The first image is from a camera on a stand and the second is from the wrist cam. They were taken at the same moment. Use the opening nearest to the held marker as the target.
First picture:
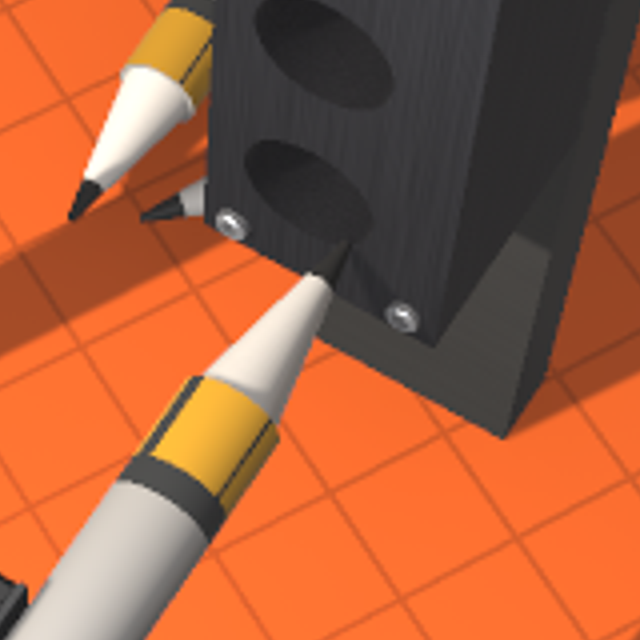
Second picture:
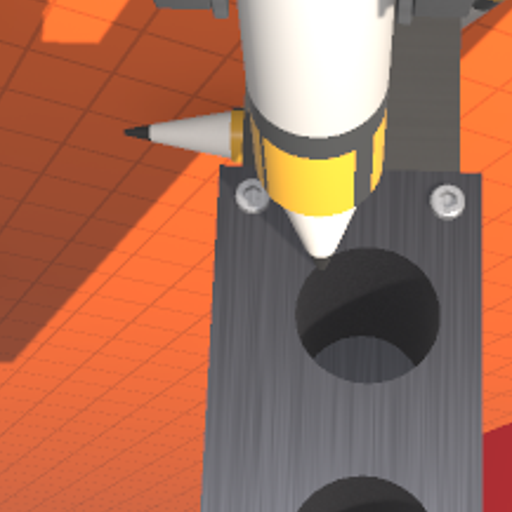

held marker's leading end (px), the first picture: x=347, y=244
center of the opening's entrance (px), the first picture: x=308, y=193
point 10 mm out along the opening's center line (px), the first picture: x=272, y=243
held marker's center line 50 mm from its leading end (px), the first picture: x=167, y=506
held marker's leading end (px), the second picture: x=321, y=265
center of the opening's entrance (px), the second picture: x=367, y=314
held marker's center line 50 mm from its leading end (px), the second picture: x=317, y=84
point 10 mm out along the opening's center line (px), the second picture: x=369, y=290
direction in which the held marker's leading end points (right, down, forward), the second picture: [-0.02, 0.28, 0.96]
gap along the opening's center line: 0 mm
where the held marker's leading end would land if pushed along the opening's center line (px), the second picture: x=321, y=265
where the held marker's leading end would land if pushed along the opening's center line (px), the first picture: x=347, y=243
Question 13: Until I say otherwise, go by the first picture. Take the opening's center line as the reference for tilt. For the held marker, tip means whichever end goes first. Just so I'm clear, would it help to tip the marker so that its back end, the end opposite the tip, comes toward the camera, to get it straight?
Yes
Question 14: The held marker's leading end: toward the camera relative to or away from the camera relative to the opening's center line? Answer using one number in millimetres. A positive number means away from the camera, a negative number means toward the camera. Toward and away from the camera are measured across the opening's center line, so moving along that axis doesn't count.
+6
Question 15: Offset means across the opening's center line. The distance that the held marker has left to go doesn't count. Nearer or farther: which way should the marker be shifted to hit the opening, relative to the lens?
Nearer
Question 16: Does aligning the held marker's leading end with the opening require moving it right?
no
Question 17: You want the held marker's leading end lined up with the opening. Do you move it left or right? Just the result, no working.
left
